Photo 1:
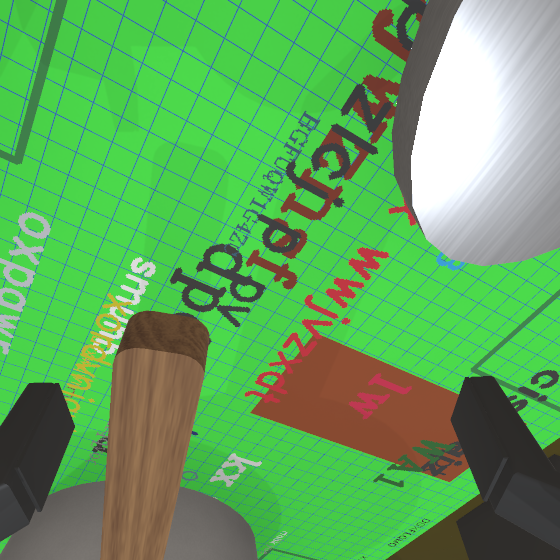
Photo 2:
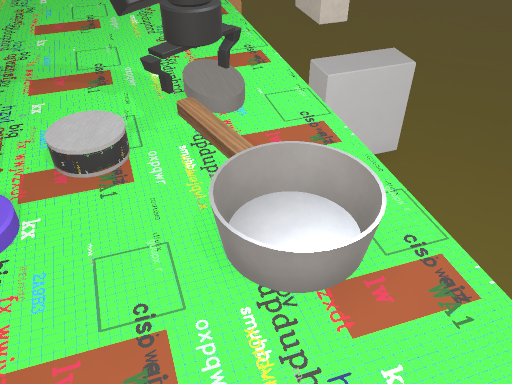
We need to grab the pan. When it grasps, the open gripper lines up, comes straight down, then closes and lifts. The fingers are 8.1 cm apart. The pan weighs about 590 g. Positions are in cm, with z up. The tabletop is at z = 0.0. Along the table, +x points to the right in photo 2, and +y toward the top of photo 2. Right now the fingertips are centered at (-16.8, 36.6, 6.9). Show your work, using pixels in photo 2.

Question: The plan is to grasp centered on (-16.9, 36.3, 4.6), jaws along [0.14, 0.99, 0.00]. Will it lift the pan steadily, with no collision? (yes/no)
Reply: Open fingertips: (189, 114) and (205, 82)
Their height above the table: 4.6 cm
Way in: a finger hits the pan at (183, 109).
Answer: no
